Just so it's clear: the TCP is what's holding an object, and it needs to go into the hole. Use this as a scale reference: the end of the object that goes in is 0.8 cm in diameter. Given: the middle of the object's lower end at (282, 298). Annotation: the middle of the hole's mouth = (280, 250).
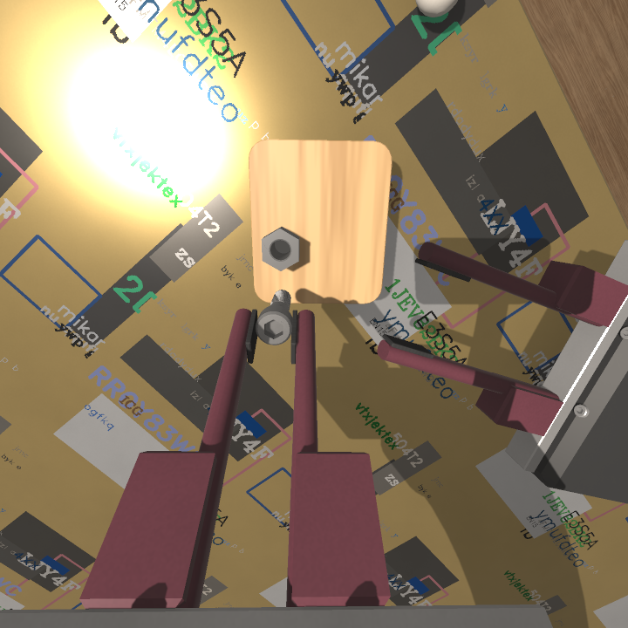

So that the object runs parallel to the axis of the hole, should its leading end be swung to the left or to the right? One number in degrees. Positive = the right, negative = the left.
-1
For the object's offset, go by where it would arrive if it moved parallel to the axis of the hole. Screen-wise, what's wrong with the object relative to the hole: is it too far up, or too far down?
It's too far down on the screen.
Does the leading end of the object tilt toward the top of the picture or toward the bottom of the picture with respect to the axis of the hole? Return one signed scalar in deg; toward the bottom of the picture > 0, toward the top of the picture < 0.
0
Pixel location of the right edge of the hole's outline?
(290, 250)
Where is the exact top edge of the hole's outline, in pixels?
(280, 240)
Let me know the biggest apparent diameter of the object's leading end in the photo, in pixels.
17
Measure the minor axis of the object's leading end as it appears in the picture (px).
16
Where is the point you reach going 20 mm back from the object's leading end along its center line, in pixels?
(278, 312)
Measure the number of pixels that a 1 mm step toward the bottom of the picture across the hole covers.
2.3
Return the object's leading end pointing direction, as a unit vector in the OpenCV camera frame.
[-0.01, -0.33, 0.94]
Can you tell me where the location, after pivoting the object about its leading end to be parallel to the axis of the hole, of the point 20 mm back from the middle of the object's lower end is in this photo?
(278, 312)
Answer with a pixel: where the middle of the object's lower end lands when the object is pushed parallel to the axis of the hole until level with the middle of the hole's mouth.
(283, 293)
